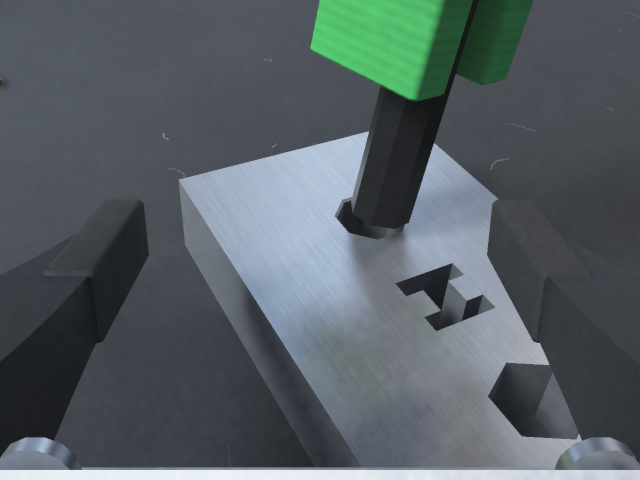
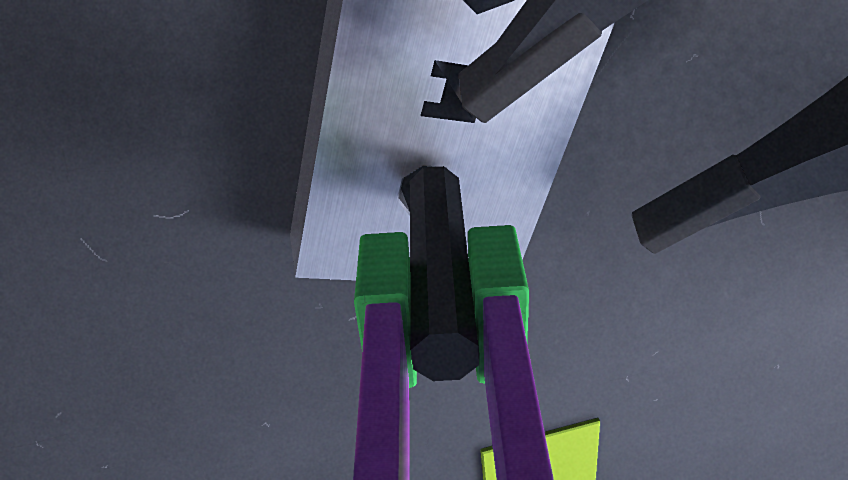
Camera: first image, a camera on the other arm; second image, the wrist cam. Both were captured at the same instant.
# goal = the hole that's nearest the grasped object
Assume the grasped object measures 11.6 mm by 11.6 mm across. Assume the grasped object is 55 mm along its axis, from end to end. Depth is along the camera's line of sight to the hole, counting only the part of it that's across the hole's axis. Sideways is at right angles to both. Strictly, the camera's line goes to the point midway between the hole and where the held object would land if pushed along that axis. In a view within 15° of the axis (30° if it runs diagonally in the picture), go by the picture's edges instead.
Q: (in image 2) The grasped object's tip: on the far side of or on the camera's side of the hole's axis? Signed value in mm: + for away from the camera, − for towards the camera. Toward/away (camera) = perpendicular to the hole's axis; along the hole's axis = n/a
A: -2.3
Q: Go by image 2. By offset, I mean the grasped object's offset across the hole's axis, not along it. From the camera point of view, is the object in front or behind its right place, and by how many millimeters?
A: In front, 2.3 mm
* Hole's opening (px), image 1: (371, 215)
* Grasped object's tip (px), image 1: (379, 212)
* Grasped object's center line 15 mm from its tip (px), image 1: (398, 145)
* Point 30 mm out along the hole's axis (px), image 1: (387, 84)
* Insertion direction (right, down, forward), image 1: [-0.05, 0.75, 0.66]
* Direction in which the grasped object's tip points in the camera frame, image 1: [-0.20, 0.82, 0.53]
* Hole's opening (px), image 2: (427, 191)
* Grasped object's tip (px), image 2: (434, 187)
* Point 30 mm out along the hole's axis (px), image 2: (460, 267)
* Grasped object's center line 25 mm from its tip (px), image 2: (438, 252)
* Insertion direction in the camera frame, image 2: [-0.22, -0.58, 0.78]
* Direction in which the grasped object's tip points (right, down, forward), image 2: [-0.02, -0.60, 0.80]
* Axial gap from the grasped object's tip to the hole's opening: 3.1 mm
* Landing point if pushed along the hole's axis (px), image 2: (431, 181)
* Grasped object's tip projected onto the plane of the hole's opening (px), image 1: (378, 224)
